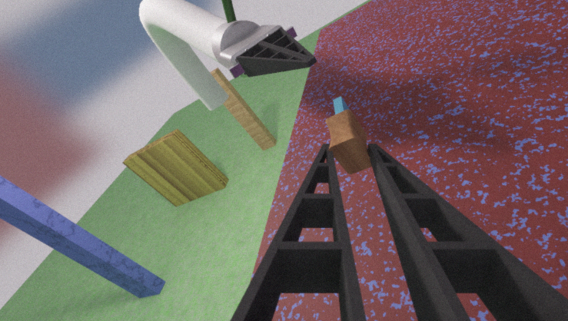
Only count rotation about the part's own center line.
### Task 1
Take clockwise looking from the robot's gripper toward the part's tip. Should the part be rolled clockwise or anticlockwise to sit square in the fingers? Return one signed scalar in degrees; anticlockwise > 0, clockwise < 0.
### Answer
-32

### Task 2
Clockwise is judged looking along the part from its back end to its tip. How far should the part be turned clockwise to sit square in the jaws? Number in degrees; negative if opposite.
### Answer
32
